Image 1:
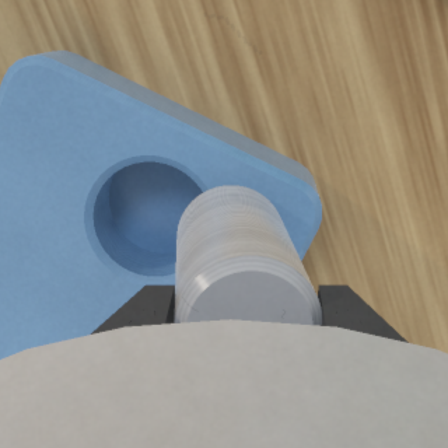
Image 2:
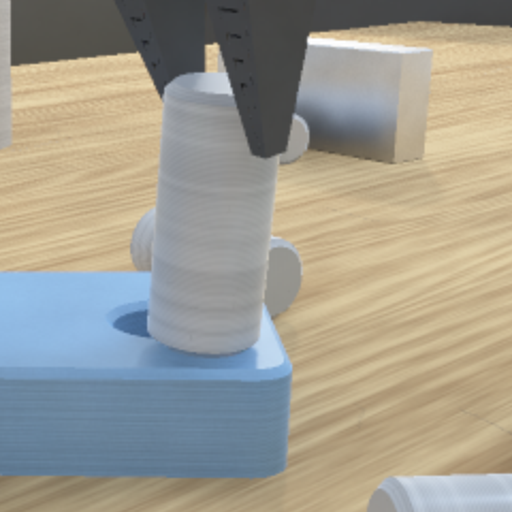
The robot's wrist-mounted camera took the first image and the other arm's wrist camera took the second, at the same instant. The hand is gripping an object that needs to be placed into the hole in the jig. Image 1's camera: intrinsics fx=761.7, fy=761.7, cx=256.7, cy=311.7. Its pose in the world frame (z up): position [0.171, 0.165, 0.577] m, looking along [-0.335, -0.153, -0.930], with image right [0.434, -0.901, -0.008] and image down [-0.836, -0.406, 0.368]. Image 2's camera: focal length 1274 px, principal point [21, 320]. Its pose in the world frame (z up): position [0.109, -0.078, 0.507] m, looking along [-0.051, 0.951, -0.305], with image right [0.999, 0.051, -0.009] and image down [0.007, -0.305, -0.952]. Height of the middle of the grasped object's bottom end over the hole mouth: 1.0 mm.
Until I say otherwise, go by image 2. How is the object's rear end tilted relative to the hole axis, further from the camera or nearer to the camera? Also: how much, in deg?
5° nearer
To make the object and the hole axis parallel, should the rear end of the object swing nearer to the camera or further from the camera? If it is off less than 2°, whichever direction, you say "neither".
further
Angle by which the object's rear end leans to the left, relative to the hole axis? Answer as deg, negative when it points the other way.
-3
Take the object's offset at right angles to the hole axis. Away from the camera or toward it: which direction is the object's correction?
Away from the camera.
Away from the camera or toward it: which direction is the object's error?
Toward the camera.
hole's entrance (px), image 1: [151, 222]
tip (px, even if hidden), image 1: [230, 235]
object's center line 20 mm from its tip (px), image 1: [236, 267]
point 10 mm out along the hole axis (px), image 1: [143, 236]
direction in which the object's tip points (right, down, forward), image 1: [-0.09, -0.37, 0.93]
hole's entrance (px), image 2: [172, 318]
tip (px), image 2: [202, 338]
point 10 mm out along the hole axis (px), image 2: [173, 270]
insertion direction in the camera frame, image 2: [0.01, 0.95, 0.31]
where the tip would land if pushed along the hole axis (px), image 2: [202, 343]
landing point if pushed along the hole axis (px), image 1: [230, 234]
